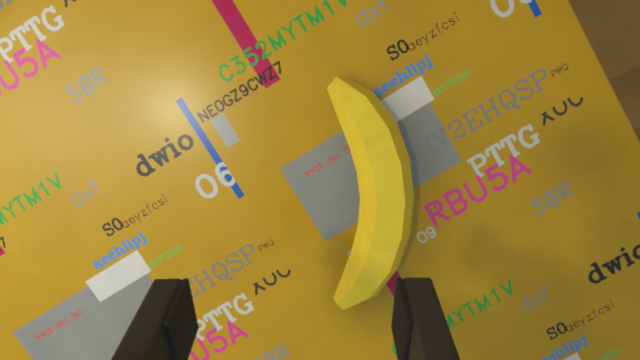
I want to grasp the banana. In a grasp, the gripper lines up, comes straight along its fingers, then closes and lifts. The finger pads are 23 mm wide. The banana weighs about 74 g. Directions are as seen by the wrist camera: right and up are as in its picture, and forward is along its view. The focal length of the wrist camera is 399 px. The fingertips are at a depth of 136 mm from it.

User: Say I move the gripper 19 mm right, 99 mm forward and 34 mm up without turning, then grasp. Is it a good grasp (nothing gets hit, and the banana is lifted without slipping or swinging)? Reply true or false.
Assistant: false
